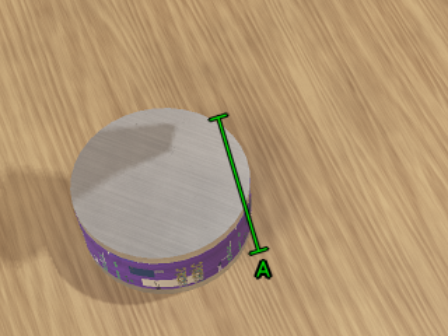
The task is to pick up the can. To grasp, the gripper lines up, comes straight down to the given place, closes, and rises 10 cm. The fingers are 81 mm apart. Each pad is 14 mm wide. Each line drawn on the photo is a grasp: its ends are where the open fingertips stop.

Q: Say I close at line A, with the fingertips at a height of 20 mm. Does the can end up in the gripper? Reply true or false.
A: false
